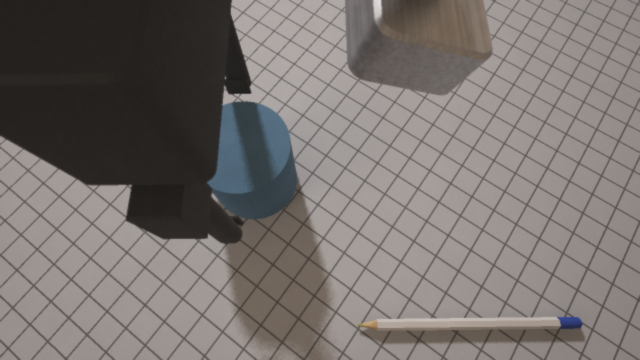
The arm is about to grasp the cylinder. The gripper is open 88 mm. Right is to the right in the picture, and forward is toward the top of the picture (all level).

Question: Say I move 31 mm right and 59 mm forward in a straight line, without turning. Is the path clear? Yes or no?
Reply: No
